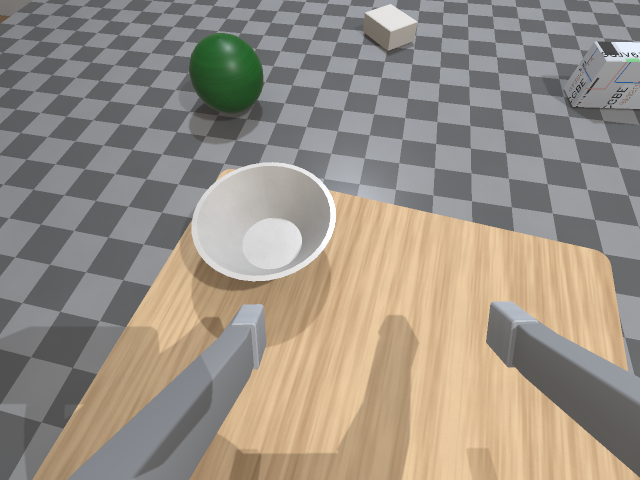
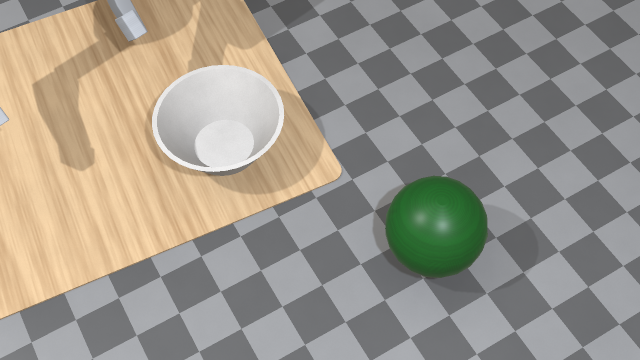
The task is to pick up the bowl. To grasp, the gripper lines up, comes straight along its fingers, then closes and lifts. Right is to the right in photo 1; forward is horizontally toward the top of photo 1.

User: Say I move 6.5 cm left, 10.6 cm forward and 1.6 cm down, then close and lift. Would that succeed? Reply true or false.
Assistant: false
